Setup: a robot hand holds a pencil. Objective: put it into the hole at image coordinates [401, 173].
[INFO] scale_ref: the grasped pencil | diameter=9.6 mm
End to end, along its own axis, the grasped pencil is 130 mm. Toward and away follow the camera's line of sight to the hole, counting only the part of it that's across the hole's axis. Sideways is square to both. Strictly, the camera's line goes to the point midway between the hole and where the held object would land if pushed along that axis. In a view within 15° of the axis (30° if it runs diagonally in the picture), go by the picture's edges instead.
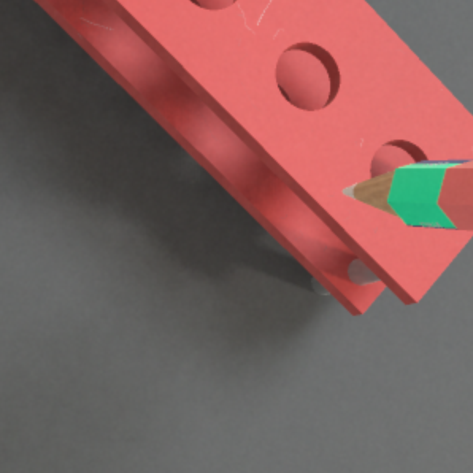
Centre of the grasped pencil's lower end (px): (345, 191)
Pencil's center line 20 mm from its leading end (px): (410, 193)
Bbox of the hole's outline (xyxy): [370, 139, 431, 206]
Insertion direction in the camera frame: [-0.34, 0.05, 0.94]
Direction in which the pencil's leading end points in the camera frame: [-0.42, -0.13, 0.90]
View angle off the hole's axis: 27.4°
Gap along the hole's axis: 7.1 mm
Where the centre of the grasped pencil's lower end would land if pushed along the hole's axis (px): (328, 198)
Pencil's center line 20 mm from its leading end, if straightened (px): (398, 166)
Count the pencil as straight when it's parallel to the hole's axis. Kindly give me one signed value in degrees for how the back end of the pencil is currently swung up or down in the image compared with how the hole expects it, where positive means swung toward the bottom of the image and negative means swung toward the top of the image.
+11.7°
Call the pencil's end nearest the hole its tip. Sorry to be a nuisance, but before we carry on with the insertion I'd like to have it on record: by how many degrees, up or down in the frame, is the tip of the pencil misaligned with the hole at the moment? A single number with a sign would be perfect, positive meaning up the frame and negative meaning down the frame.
+11.7°
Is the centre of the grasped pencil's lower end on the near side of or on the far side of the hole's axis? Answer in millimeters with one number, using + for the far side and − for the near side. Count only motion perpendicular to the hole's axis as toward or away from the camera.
-14.0
